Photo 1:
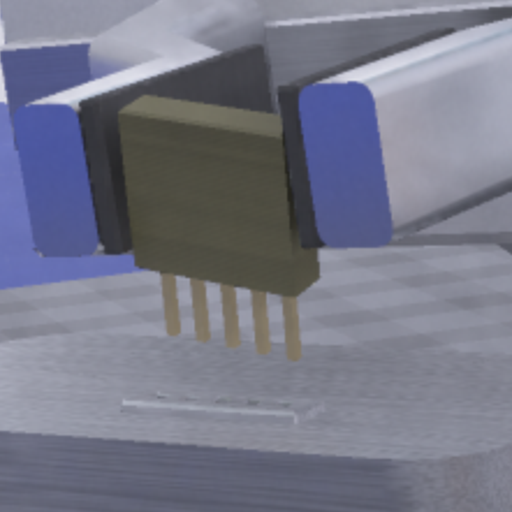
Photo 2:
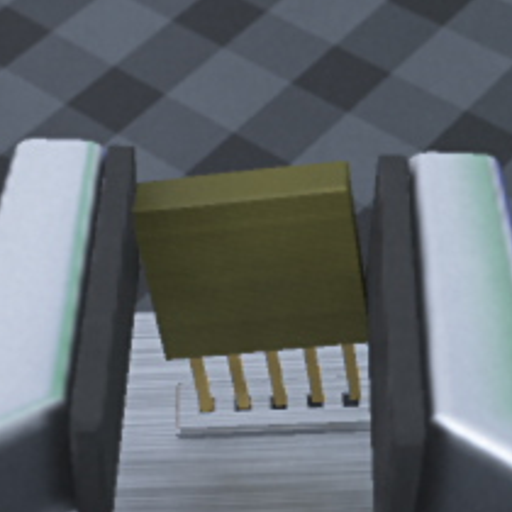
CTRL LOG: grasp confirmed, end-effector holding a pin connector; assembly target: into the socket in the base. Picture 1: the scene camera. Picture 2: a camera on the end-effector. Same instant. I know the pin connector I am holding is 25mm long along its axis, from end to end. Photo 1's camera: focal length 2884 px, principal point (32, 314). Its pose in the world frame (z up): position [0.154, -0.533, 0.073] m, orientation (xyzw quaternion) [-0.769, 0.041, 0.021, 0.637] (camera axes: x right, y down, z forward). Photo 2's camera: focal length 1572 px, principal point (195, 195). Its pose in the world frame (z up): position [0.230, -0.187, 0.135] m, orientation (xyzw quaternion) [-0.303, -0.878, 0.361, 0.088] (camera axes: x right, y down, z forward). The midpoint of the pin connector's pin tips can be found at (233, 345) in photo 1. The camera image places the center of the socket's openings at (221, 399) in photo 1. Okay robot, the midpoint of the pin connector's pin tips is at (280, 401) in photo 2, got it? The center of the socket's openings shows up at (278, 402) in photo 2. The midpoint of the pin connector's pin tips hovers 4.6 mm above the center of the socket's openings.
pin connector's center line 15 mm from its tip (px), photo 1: (219, 206)
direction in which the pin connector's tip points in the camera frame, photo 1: [0.12, 0.90, 0.43]
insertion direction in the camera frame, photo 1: [0.08, 0.98, 0.19]
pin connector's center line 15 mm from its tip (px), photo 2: (255, 273)
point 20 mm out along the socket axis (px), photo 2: (272, 267)
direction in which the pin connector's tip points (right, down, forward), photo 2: [0.18, 0.82, 0.54]
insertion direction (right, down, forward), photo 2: [0.07, 0.69, 0.72]
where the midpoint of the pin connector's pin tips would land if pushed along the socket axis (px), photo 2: (282, 430)
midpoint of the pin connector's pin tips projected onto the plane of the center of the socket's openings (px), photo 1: (236, 391)
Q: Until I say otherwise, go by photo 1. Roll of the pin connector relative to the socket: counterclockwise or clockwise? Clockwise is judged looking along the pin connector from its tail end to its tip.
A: clockwise
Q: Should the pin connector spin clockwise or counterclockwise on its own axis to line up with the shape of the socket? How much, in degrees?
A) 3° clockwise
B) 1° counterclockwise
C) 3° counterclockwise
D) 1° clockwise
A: C
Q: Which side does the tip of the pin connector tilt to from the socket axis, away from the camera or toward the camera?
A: away
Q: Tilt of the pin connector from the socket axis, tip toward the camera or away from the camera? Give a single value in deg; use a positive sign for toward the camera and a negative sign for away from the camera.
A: -15
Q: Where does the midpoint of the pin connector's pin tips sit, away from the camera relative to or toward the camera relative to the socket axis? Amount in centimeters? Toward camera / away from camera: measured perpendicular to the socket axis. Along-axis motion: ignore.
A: 0.29 cm away
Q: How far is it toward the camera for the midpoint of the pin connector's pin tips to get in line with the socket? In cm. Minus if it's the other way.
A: +0.29
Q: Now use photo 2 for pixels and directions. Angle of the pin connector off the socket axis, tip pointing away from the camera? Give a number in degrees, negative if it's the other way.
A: -13
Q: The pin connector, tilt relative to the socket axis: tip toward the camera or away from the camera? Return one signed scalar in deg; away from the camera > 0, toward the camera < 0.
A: -13
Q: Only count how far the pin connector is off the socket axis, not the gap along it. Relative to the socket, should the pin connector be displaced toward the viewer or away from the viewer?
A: Away from the viewer
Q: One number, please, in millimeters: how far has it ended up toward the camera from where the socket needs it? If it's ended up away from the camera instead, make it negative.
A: +3.3 mm
